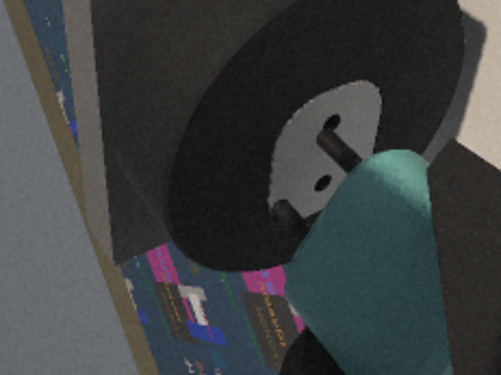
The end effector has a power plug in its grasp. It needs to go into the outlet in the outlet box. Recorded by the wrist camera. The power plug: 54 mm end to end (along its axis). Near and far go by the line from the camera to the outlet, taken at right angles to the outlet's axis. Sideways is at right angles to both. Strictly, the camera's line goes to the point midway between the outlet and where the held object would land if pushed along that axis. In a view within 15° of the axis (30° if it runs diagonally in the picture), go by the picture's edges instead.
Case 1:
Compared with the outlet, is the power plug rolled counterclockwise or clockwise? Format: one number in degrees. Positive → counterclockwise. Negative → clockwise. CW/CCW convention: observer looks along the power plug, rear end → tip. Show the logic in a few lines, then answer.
Across its tip, its midline runs from (273, 212) to (327, 127)
Matched to the outlet, that would run from (295, 207) to (305, 130)
So it's rolled about 32° clockwise
Answer: -32
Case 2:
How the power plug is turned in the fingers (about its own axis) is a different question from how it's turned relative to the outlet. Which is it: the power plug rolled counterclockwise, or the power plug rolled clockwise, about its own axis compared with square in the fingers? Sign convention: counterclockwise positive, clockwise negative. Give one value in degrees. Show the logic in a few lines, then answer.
Across its tip, its midline runs from (273, 212) to (327, 127)
Square in the fingers, that would run from (273, 212) to (327, 127)
So it's rolled about 0°
Answer: 0
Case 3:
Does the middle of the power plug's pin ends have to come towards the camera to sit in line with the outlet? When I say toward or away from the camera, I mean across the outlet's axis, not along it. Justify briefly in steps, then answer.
Tip at (300, 170), outlet at (327, 154)
Gap along the axis ≈ 4.0 mm
Pushed straight in, it lands at (289, 159)
Its miss has a component of 22.6 px towards the camera
Scale that way ≈ 2.42 px/mm
Offset = 22.6 / 2.42 = 9.3 mm
Answer: No
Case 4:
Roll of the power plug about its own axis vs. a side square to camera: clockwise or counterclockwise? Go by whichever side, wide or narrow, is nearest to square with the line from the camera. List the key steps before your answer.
Across its tip, its midline runs from (273, 212) to (327, 127)
Square to the camera, that would run from (261, 208) to (338, 133)
So it's rolled about 24° counterclockwise
Answer: Counterclockwise
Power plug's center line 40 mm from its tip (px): (423, 300)
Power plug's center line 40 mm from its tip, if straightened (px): (423, 300)
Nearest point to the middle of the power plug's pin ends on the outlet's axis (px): (337, 164)
